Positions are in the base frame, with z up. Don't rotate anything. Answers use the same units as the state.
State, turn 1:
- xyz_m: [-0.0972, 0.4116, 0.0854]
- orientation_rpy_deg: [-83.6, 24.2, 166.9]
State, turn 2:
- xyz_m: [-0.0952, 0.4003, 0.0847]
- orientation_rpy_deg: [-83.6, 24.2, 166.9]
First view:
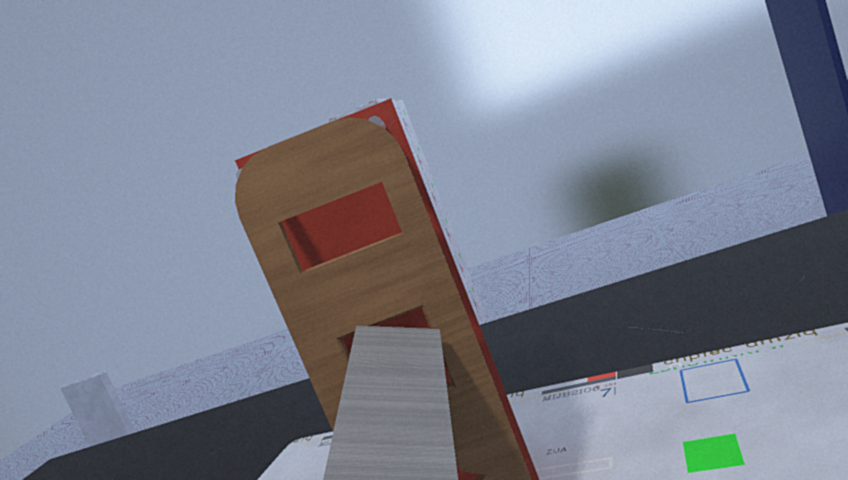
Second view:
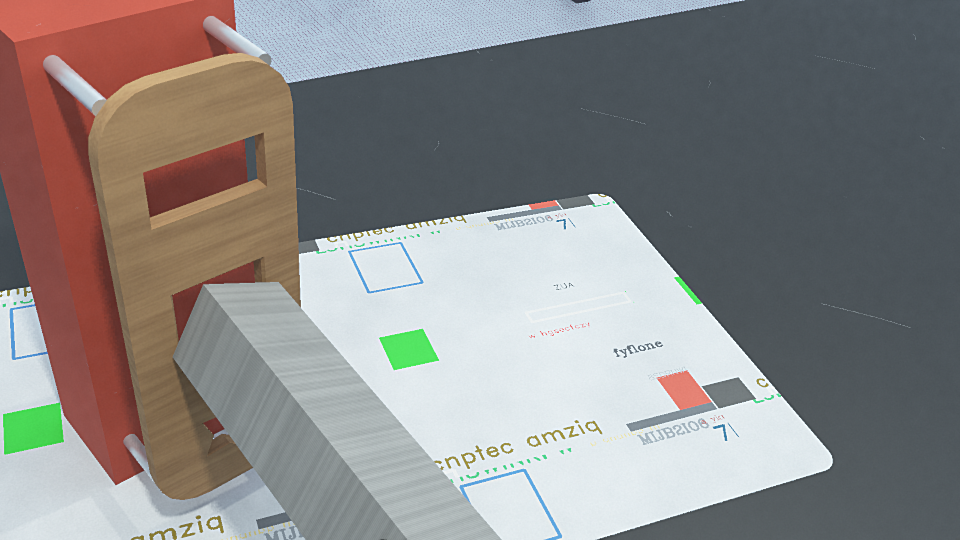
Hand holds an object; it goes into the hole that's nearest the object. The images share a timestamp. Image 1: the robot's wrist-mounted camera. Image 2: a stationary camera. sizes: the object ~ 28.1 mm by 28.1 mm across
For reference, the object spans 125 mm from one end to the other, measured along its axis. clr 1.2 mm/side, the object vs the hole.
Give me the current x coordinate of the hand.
-0.0952 m
